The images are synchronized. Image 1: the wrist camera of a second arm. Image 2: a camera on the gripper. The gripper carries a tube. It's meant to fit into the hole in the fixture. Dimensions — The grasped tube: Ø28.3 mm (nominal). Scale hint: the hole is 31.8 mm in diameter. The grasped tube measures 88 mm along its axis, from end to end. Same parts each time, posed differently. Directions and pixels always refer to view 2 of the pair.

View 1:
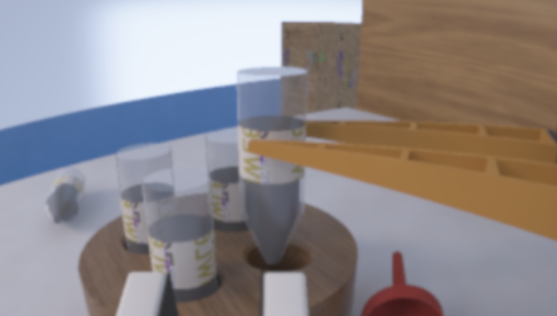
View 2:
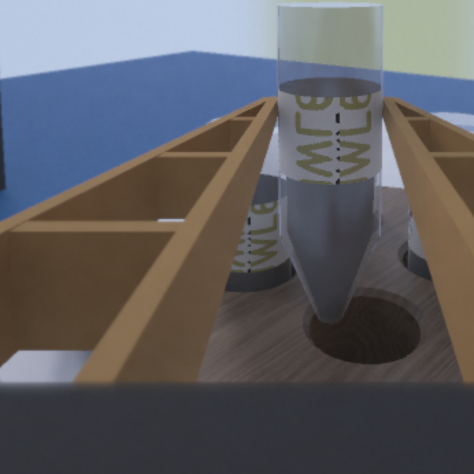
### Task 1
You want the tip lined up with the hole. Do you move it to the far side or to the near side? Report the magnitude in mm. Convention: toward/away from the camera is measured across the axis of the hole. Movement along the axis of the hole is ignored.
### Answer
Far side, 0.7 mm

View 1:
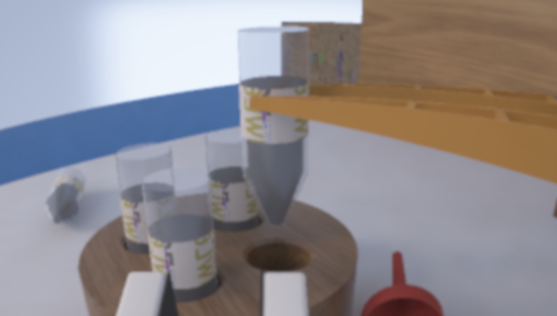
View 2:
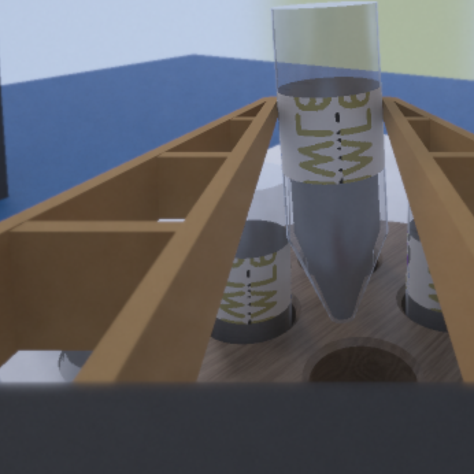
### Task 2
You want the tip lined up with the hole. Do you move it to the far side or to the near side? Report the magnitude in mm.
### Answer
Far side, 1.3 mm

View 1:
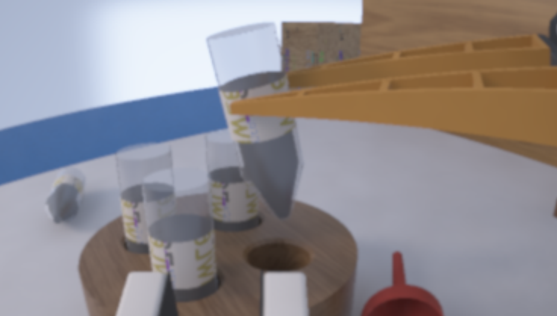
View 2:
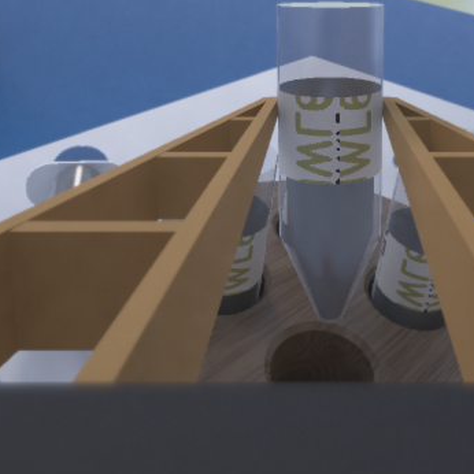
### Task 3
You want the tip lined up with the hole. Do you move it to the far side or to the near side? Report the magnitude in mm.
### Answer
Far side, 2.9 mm

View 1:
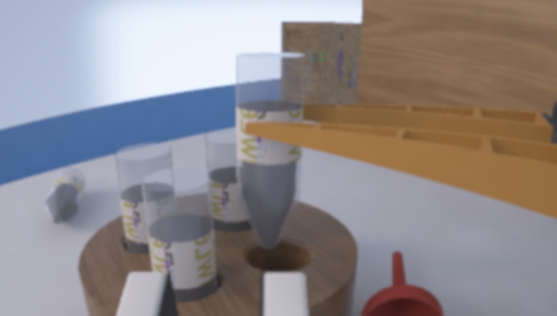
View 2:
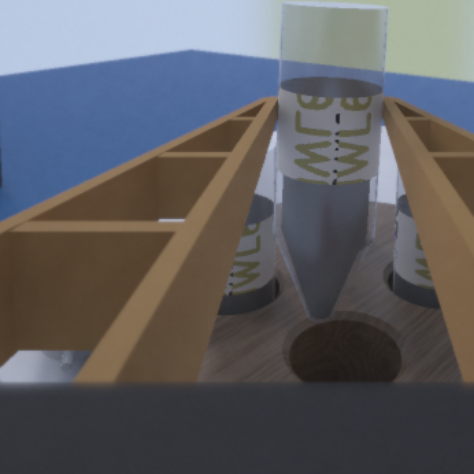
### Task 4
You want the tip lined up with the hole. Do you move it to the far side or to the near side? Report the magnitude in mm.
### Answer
Near side, 2.4 mm

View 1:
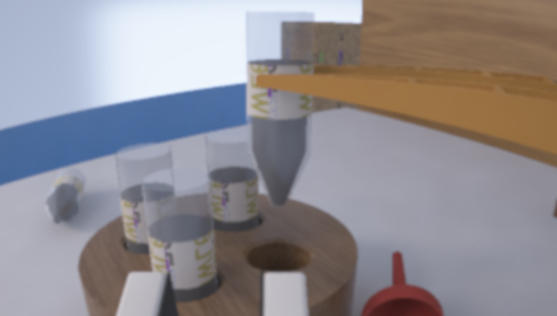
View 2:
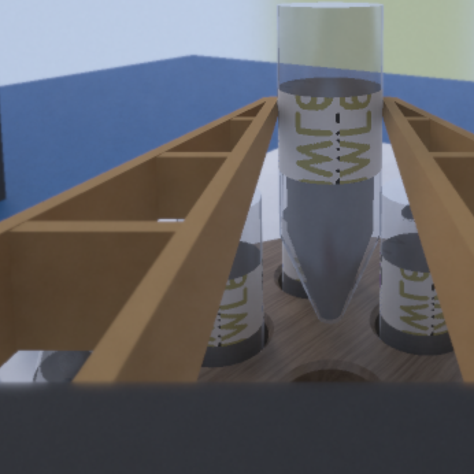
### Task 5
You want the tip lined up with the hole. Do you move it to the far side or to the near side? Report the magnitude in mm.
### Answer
0.0 mm

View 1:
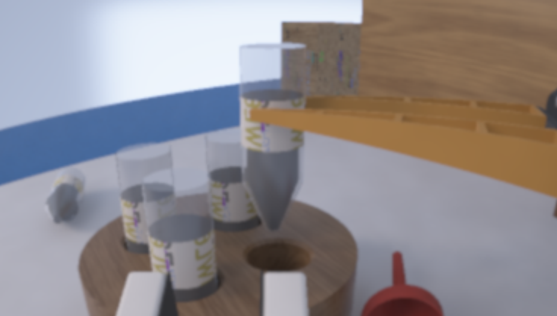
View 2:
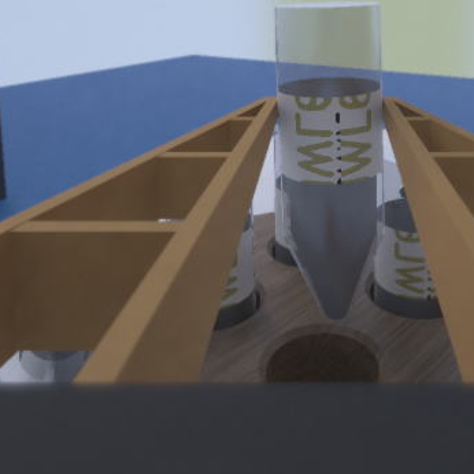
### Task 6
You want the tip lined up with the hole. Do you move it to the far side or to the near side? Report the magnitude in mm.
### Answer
Near side, 4.1 mm
